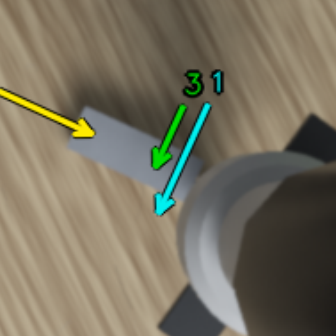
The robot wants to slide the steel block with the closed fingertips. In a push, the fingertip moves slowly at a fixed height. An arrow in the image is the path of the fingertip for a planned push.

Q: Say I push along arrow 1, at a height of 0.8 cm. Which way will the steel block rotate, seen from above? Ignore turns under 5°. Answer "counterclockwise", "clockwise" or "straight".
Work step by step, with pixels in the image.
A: The push goes from (207, 105) to (159, 211).
In the image, it goes mostly down.
The center of mass is at (134, 154).
The push's line passes right of the center of mass.
Pushing down, right of the center of mass, turns it clockwise.
Answer: clockwise
